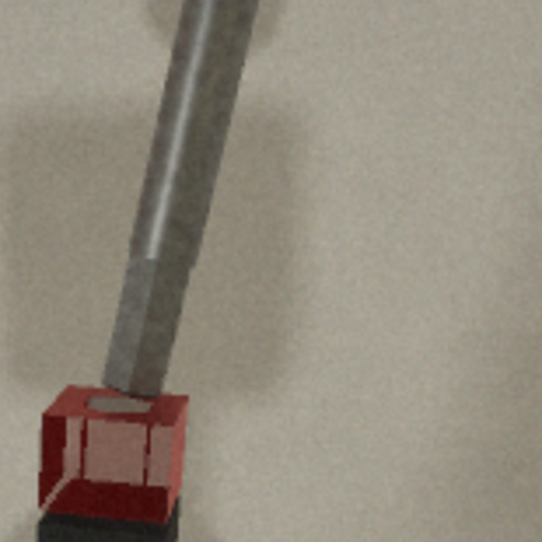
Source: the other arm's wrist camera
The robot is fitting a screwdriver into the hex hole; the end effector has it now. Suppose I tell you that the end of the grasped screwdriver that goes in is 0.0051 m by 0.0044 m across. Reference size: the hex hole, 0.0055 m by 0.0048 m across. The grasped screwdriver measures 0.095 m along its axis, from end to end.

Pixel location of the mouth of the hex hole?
[118, 404]
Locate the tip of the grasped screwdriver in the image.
[131, 390]
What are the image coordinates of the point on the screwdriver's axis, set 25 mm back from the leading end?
[211, 40]
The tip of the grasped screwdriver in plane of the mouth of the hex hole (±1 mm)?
yes
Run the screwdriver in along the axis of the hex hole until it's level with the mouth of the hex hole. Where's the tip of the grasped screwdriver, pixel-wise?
[131, 396]
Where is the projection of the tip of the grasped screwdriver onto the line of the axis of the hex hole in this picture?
[118, 398]
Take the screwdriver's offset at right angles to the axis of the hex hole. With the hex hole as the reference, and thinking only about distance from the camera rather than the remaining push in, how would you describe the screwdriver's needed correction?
Closer to the camera
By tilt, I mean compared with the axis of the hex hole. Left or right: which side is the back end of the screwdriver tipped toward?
Right
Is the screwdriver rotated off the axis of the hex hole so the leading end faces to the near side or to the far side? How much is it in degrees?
0°
